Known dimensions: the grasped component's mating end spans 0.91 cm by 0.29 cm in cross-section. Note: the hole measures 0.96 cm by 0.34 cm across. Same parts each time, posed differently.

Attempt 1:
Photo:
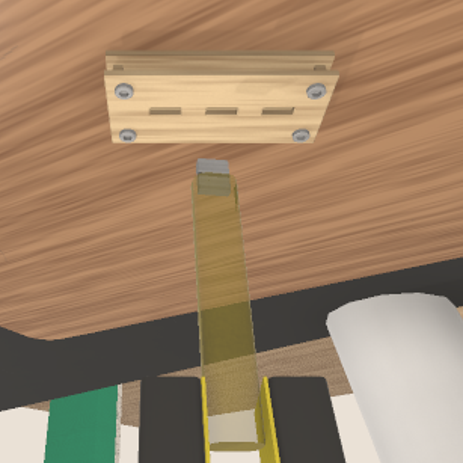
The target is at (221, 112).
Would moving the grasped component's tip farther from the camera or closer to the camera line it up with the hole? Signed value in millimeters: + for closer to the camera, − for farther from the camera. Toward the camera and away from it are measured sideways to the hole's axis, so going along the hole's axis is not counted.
2
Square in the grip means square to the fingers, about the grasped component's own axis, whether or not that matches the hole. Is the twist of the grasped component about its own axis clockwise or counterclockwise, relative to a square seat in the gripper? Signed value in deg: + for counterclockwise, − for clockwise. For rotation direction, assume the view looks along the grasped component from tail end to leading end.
-8
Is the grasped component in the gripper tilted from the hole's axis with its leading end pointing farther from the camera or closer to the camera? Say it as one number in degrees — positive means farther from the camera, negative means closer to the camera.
3
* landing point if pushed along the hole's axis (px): (209, 118)

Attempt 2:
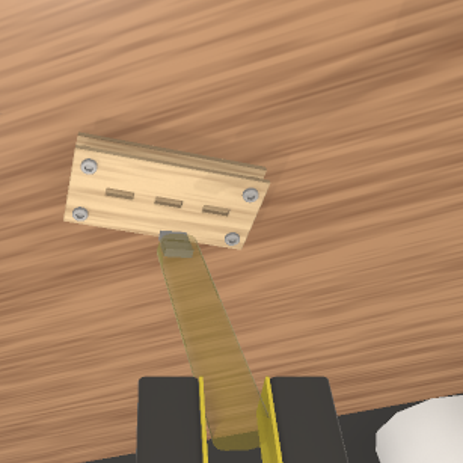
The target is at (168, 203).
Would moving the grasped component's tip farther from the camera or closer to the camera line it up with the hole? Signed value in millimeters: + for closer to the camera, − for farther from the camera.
2
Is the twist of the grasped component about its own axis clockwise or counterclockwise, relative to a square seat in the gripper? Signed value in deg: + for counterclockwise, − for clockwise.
-11
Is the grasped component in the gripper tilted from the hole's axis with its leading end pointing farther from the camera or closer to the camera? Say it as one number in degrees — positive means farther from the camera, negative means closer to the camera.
9
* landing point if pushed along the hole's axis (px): (171, 207)

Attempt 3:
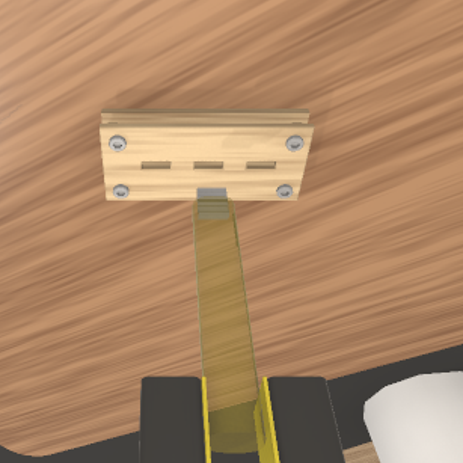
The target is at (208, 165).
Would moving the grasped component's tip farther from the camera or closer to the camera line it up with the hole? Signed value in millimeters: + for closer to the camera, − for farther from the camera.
0
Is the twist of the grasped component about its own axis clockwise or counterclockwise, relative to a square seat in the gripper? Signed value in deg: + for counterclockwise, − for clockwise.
0
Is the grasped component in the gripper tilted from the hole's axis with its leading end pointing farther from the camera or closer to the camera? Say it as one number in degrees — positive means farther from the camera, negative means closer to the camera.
0
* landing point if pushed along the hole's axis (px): (208, 165)

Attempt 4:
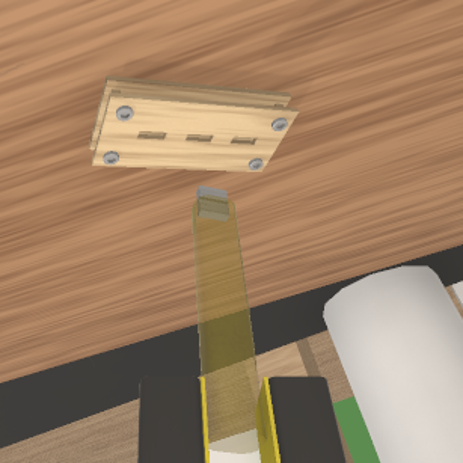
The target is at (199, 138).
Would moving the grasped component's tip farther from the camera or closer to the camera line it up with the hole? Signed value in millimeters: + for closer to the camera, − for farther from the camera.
-4
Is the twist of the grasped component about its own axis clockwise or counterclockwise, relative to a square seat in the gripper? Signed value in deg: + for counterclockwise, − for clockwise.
-15
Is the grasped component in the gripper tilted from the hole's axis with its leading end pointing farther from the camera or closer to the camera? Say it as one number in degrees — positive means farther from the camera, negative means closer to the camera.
12
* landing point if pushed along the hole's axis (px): (193, 133)

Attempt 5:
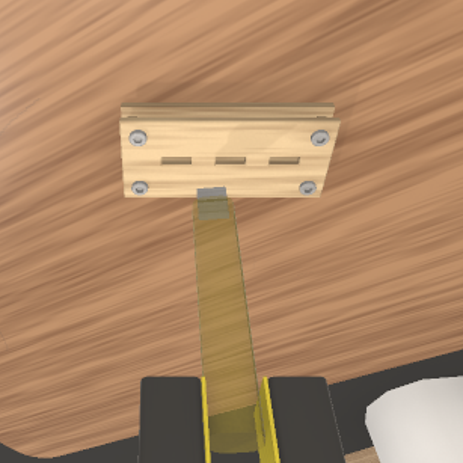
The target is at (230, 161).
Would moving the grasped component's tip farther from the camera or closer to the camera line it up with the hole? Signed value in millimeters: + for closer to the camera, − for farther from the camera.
3
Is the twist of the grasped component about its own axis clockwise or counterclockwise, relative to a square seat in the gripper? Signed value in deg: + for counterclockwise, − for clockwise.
6
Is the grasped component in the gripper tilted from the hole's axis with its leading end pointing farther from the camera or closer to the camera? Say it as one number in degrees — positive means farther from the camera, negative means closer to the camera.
0
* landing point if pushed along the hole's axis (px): (209, 171)

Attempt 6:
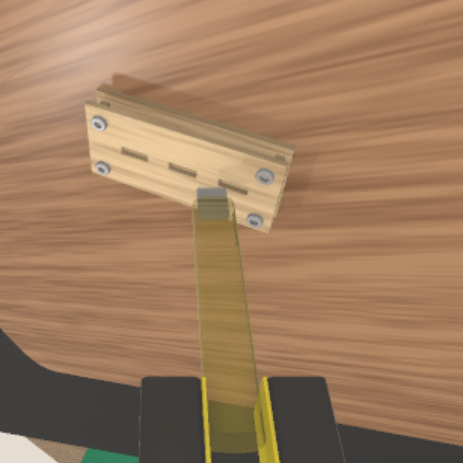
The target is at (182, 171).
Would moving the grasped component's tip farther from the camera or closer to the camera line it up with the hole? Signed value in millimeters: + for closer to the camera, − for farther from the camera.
-4
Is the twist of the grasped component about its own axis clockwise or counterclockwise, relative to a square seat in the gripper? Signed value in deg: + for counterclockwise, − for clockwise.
0
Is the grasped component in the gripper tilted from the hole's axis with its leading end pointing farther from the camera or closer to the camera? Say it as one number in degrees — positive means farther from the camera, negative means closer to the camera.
12
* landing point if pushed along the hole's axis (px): (216, 180)

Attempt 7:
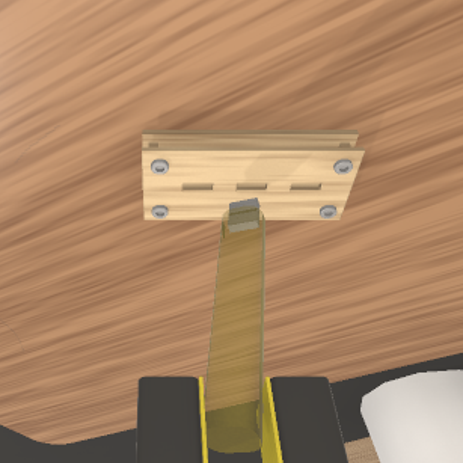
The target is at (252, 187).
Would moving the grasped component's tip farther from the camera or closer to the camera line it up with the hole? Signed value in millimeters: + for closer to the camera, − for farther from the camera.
2
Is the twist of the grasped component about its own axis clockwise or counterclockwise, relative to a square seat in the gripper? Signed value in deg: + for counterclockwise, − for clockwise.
21
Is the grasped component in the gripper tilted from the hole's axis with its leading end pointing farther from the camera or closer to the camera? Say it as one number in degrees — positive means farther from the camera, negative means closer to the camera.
9
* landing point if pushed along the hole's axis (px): (243, 193)

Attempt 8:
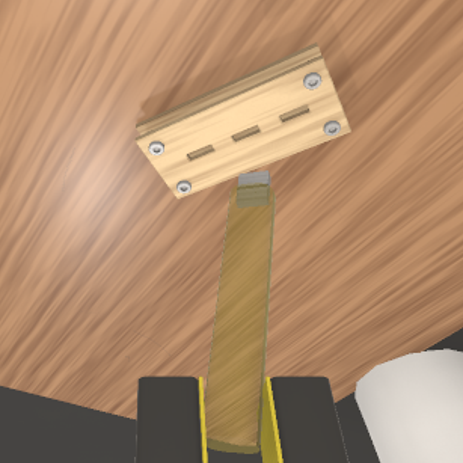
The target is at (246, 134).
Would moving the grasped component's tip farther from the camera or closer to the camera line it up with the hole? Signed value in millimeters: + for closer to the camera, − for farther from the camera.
-4
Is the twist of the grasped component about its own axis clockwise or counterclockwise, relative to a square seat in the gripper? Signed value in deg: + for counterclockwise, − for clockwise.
21
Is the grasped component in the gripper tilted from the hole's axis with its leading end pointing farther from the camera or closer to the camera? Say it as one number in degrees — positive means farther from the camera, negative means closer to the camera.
-4
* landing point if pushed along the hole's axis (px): (245, 124)
